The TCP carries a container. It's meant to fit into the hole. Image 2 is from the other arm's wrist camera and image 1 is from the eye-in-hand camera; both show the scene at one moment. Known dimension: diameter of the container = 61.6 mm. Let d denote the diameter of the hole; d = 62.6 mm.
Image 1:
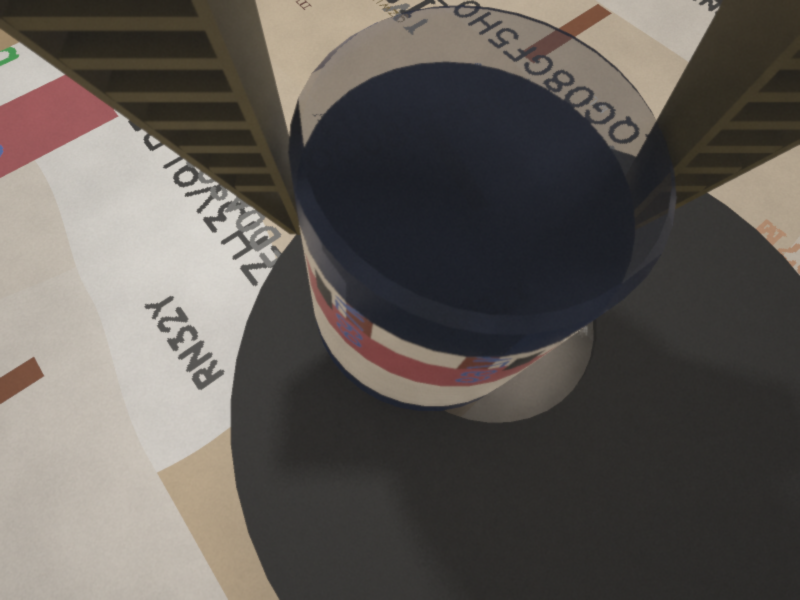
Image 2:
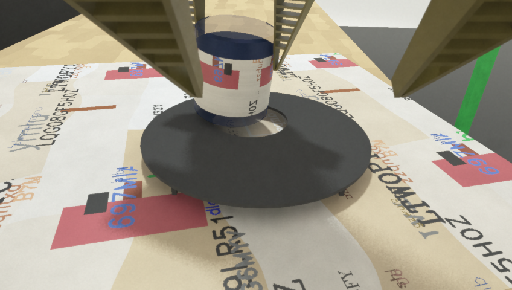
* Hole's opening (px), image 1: [488, 313]
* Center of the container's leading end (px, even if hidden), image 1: [424, 303]
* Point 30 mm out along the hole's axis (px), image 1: [508, 265]
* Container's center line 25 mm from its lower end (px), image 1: [439, 265]
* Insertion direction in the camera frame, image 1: [0.00, 0.40, 0.91]
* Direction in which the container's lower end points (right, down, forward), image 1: [-0.10, 0.37, 0.93]
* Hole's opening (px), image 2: [250, 118]
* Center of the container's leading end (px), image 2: [230, 109]
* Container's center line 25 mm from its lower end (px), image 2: [233, 82]
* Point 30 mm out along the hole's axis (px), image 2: [250, 84]
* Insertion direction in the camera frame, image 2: [-0.03, 0.86, 0.50]
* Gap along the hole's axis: 4.3 mm
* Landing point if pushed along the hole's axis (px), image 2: [231, 113]
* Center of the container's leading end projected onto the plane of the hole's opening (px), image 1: [423, 308]

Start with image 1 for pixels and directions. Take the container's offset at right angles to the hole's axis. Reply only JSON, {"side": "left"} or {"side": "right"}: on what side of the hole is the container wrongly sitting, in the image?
{"side": "left"}

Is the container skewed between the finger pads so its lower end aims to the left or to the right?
Left
